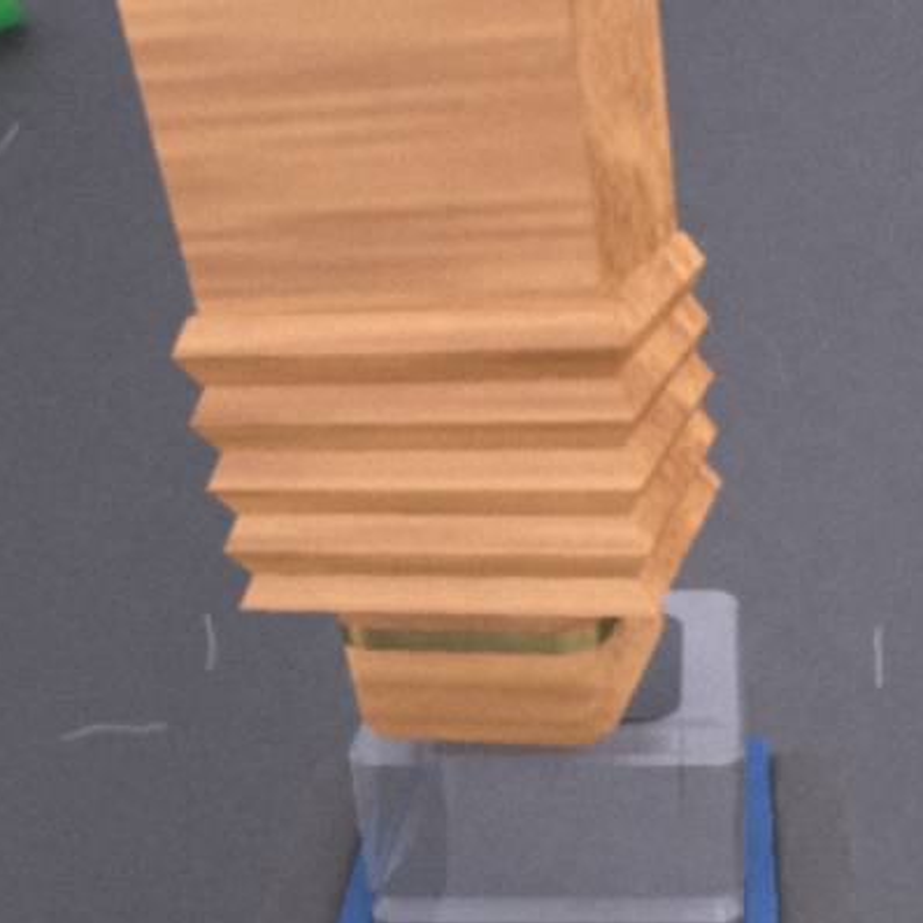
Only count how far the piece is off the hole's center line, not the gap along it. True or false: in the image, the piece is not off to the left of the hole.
False

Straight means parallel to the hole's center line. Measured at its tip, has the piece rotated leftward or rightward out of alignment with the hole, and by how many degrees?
Rightward, 4.4°

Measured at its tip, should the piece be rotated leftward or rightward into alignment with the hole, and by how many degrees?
Leftward, 4.4°

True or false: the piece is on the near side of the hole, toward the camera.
True

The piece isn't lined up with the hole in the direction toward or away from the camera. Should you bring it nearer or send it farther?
Farther

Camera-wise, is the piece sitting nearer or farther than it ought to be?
nearer

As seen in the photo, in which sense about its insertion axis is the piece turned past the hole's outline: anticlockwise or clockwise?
clockwise

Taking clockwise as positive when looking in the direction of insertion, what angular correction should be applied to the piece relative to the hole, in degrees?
-11.0°

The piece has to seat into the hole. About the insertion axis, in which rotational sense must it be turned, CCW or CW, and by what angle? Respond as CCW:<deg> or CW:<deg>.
CCW:11.0
